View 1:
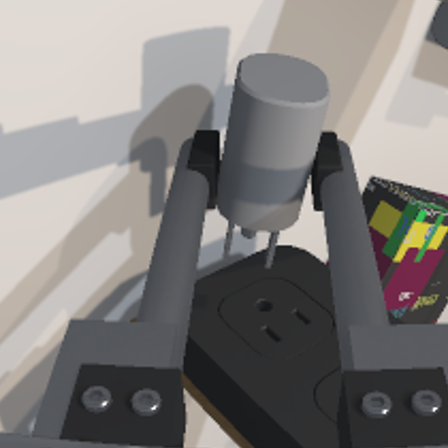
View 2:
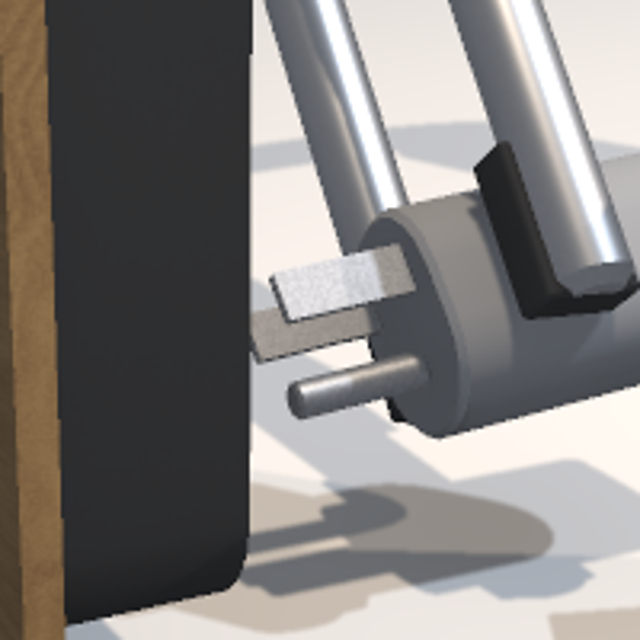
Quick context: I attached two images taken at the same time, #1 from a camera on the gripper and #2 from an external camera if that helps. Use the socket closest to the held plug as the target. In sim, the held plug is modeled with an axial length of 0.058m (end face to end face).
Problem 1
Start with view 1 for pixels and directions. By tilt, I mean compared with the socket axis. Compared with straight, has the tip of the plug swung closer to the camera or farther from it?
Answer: farther
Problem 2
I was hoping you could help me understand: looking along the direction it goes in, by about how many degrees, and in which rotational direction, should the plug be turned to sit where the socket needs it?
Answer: 41° counterclockwise
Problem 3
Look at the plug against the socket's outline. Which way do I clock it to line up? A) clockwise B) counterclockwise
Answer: B
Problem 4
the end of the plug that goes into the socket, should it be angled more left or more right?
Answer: right
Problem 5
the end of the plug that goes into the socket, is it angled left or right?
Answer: left
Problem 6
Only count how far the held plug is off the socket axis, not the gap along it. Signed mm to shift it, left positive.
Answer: -11 mm
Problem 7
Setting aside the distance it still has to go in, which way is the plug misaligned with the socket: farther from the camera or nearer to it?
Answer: Farther
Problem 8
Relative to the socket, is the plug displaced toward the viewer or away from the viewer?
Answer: Away from the viewer
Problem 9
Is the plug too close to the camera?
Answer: No.
